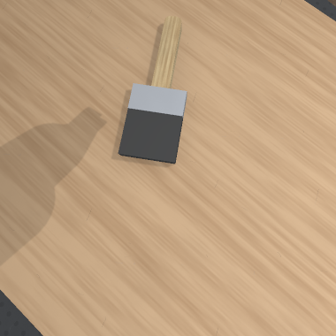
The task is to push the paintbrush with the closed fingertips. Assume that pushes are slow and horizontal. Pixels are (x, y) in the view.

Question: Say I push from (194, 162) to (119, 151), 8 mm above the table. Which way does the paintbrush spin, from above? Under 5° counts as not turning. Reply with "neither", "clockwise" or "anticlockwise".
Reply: clockwise
